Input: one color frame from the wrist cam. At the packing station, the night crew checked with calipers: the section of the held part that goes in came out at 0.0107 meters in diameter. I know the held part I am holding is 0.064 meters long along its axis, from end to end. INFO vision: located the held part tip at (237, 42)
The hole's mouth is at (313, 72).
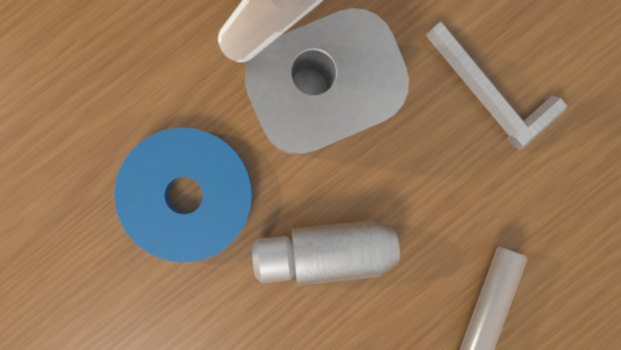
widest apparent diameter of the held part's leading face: 39 px
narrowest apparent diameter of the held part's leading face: 34 px
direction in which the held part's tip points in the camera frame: [-0.41, -0.02, 0.91]
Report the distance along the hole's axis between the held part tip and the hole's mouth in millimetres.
Unclear from nearly end-on: probably 11 to 25 mm. A side view would help.
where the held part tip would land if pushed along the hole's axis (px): (241, 53)
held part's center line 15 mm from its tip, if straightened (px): (231, 24)
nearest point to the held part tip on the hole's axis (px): (317, 63)
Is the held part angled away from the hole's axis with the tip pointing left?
yes
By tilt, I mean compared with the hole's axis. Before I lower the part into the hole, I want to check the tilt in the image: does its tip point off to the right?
No
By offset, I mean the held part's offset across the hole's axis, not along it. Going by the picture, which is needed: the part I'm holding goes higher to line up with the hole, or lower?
lower
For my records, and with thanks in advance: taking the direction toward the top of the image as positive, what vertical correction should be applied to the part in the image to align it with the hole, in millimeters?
-5.0 mm
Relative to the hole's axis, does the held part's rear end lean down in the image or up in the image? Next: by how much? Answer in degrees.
1° up
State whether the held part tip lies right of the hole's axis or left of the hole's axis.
left
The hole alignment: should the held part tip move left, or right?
right
